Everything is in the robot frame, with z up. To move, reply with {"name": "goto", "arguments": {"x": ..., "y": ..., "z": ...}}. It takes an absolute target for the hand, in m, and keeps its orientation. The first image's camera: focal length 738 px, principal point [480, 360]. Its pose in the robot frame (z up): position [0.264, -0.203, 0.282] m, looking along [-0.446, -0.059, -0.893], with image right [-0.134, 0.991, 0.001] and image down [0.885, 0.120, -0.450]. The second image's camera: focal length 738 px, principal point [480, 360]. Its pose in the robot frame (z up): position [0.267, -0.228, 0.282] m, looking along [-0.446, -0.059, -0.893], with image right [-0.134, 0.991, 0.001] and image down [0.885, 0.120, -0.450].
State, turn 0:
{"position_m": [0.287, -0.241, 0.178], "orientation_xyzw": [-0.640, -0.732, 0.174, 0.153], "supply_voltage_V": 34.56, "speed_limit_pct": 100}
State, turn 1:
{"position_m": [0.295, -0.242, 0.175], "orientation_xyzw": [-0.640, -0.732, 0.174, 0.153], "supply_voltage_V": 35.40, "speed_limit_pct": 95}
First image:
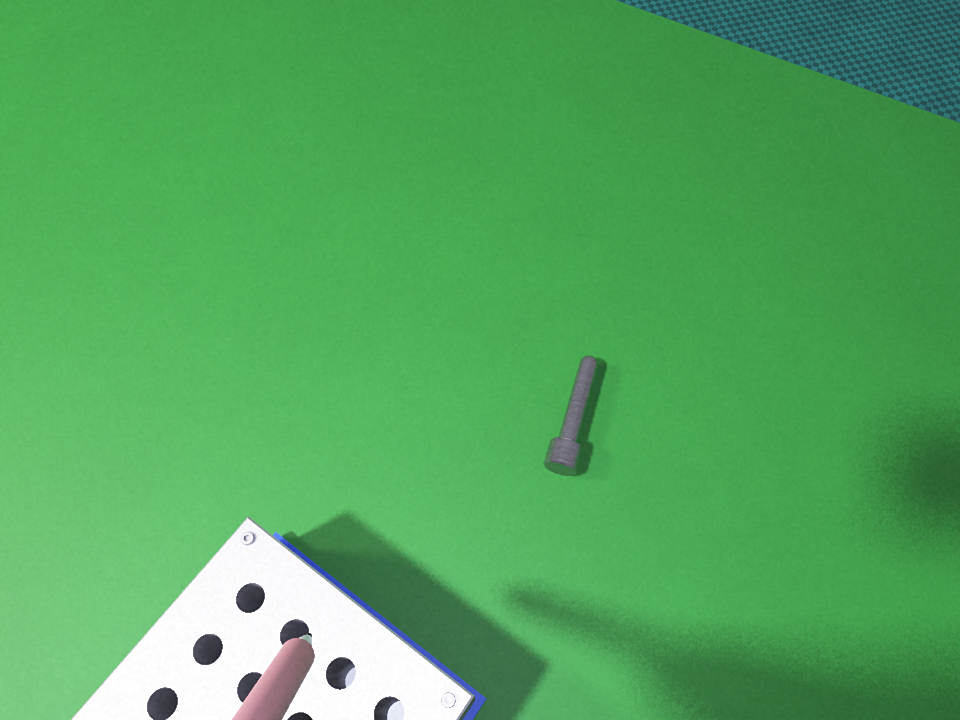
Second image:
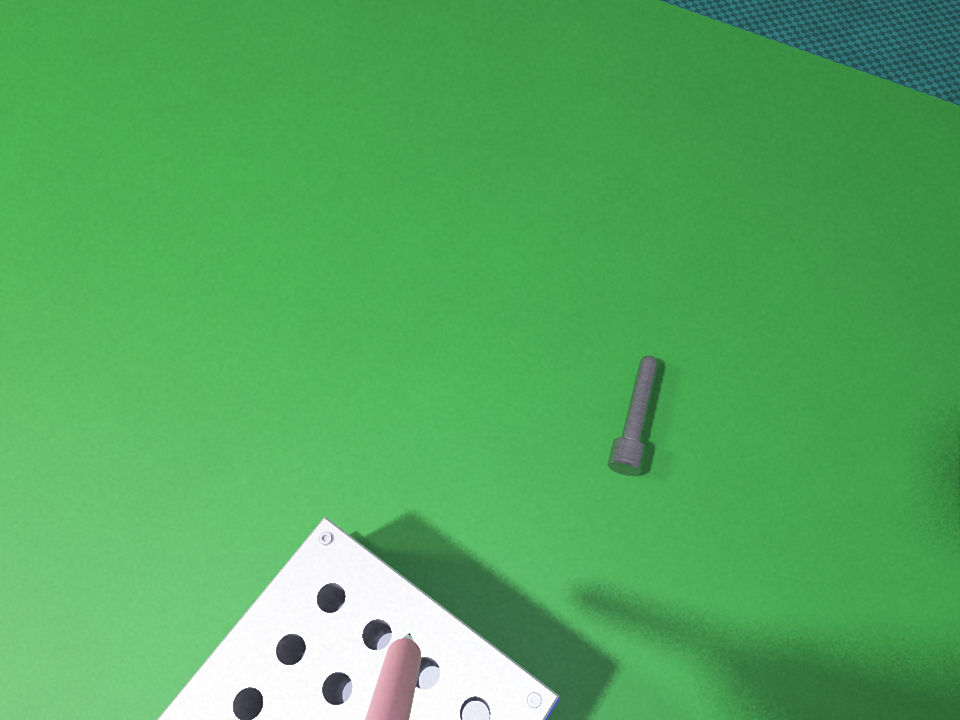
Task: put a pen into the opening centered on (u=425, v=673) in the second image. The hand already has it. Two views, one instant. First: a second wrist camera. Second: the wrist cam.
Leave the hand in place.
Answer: {"name": "goto", "arguments": {"x": 0.295, "y": -0.242, "z": 0.175}}

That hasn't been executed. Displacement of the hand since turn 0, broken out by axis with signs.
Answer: [0.008, -0.001, -0.003]

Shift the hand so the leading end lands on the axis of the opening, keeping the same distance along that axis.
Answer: {"name": "goto", "arguments": {"x": 0.301, "y": -0.240, "z": 0.175}}
